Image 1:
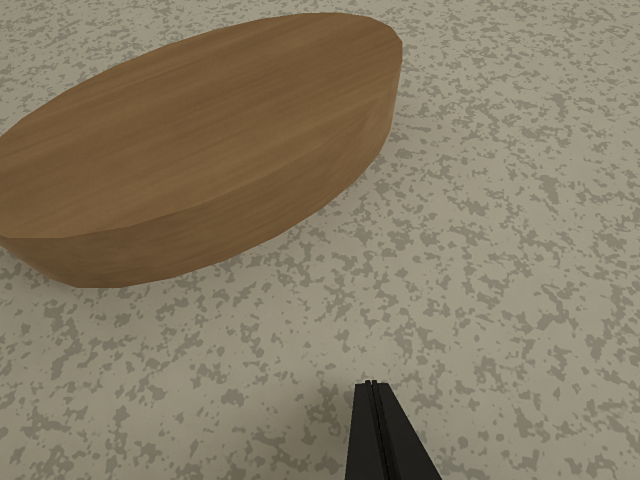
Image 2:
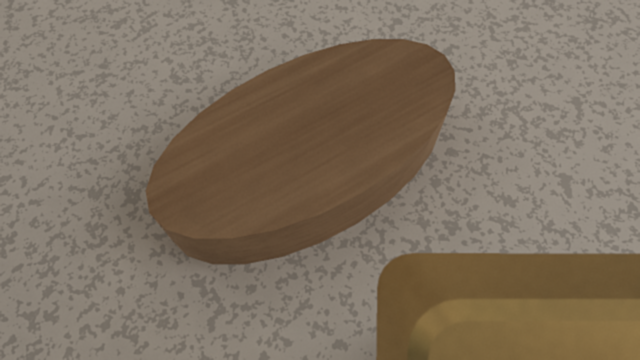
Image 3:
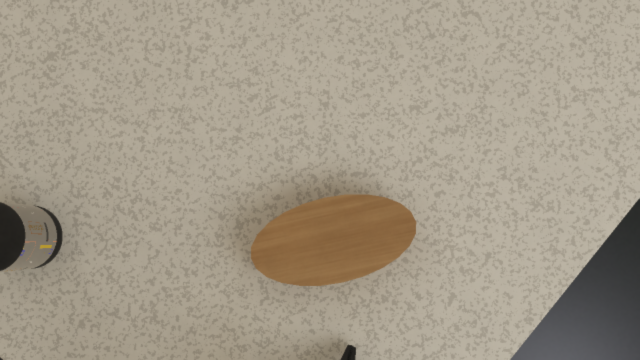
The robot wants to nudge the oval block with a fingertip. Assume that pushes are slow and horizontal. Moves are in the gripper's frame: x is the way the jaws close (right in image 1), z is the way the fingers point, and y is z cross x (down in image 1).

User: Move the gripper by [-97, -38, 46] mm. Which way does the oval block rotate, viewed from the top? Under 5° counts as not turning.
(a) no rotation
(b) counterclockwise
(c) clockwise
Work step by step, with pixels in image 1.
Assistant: The push goes from [370, 397] to [54, 210].
In image 1, it goes mostly left.
The center of mass is at [220, 137]. Projected to the push's height, it's at [226, 155].
The push's line passes below the center of mass.
Pushing left, below the center of mass, turns it clockwise.
Answer: c
